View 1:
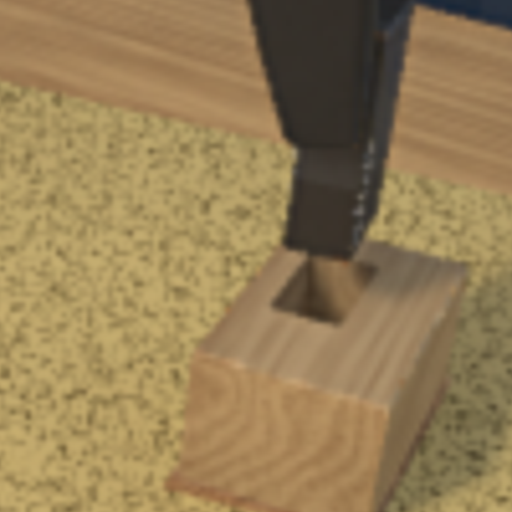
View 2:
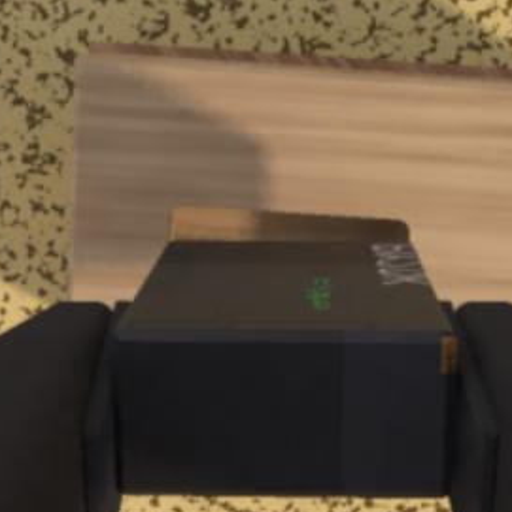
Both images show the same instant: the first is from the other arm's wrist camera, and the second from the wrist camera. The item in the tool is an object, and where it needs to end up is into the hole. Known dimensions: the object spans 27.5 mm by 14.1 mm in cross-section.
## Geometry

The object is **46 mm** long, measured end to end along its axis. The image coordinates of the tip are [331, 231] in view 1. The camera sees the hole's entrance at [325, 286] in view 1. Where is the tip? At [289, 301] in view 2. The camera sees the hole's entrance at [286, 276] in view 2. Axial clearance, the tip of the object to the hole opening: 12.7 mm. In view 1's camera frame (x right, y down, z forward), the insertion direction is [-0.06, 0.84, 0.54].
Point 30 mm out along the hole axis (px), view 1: [346, 155]
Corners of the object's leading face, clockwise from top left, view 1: [316, 202], [374, 214], [346, 263], [285, 249]
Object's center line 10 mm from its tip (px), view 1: [338, 186]
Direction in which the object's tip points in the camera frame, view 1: [-0.07, 0.87, 0.50]
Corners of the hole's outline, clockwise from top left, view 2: [170, 205], [411, 220], [399, 346], [163, 331]
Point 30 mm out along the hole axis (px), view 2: [296, 327]
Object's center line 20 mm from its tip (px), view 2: [287, 342]
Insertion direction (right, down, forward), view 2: [-0.01, -0.24, 0.97]
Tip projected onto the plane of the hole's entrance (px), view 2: [285, 282]
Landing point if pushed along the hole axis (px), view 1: [322, 285]

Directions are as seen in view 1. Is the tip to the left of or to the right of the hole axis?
Left

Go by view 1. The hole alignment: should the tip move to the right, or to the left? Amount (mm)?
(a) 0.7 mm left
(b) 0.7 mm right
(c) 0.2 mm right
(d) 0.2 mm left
b

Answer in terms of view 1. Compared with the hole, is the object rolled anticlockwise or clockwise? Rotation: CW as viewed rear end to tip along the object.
Anticlockwise

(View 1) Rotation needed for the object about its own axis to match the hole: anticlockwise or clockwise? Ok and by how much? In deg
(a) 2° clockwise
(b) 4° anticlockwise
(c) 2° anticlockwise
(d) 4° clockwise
d

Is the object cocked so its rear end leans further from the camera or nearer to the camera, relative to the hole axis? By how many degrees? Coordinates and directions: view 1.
3° further

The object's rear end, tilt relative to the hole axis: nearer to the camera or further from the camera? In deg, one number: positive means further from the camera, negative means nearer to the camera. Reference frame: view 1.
+3

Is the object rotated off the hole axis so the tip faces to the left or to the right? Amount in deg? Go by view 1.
0°

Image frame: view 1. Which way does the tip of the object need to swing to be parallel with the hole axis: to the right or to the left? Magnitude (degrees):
0°

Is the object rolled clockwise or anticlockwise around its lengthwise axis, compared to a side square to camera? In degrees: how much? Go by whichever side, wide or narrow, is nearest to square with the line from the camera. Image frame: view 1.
10° clockwise

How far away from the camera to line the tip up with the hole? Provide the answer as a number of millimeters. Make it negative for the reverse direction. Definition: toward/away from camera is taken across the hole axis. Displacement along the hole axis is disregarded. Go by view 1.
-0.2

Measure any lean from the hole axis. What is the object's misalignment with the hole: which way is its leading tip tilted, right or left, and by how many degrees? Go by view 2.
Right, 3 degrees

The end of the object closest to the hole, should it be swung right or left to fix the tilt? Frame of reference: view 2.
It should be swung left.
